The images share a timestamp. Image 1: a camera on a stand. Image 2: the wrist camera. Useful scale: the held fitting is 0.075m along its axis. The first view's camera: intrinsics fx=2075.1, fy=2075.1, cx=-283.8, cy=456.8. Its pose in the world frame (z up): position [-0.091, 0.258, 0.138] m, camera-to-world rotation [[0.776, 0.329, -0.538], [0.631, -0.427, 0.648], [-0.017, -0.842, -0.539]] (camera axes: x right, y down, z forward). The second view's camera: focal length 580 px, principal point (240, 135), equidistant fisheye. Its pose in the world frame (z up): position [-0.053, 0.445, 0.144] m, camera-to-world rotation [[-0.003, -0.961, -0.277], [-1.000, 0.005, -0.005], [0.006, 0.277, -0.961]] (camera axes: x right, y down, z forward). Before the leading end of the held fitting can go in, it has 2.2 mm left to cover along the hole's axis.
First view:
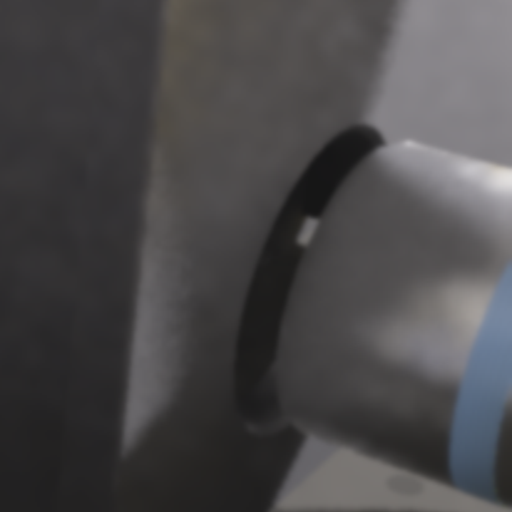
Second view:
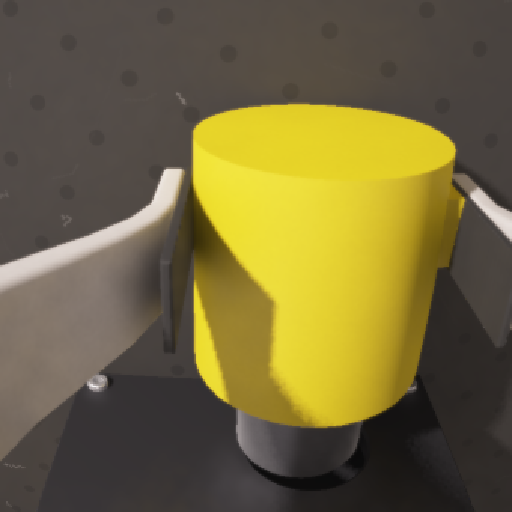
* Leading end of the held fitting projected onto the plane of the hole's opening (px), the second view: (296, 441)

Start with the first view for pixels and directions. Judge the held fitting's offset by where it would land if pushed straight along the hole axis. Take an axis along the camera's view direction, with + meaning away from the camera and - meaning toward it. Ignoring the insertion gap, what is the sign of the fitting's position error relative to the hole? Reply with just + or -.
+

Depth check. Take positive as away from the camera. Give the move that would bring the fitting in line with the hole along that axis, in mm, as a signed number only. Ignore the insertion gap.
-3
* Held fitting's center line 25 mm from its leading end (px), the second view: (306, 356)
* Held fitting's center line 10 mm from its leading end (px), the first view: (447, 318)
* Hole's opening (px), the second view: (307, 443)
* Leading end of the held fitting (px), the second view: (297, 435)
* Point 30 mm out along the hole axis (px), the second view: (319, 347)
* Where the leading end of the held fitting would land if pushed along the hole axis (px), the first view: (327, 280)
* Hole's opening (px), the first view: (315, 282)
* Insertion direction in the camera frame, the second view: [-0.02, 0.96, 0.28]
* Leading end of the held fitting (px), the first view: (347, 287)
